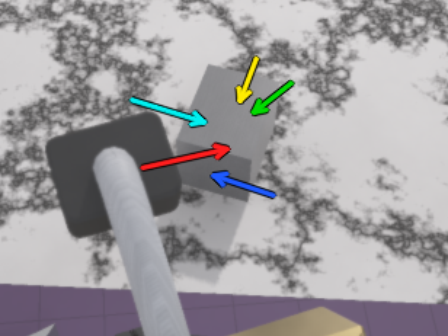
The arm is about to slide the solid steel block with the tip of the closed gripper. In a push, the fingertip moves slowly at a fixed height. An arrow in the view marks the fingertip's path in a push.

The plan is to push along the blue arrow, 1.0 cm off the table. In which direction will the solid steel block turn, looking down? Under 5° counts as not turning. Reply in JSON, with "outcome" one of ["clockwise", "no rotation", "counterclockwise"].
{"outcome": "clockwise"}
